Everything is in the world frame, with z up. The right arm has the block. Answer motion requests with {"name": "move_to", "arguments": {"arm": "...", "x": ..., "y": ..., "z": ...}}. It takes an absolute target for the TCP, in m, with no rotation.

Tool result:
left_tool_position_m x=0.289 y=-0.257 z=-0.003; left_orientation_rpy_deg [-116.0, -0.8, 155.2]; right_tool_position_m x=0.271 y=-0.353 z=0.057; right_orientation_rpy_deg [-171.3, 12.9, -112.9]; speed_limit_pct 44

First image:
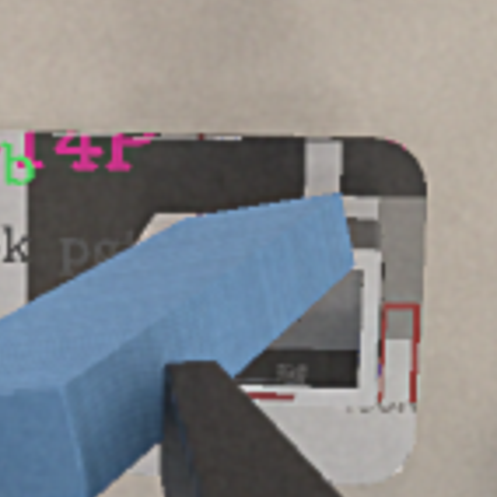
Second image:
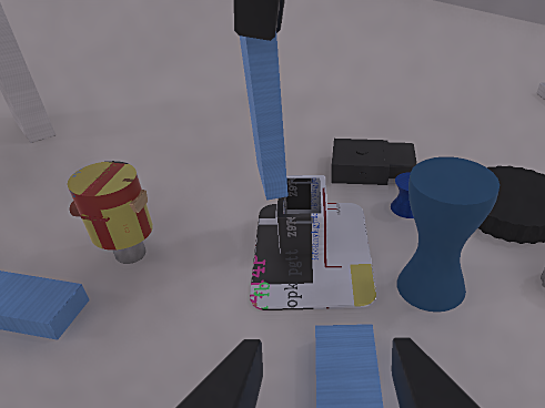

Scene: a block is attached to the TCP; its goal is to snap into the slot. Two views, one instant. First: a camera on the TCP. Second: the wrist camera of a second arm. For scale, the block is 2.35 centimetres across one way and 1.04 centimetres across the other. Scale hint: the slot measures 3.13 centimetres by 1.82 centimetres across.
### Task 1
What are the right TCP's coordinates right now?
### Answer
x=0.271 y=-0.353 z=0.057
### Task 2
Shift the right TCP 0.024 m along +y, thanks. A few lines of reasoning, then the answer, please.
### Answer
Now at x=0.271 y=-0.353 z=0.057
Move by x=0.000 y=0.024 z=0.000
x: 0.271 + 0.000 = 0.271
y: -0.353 + 0.024 = -0.329
z: 0.057 + 0.000 = 0.057
Answer: {"name": "move_to", "arguments": {"arm": "right", "x": 0.271, "y": -0.329, "z": 0.057}}
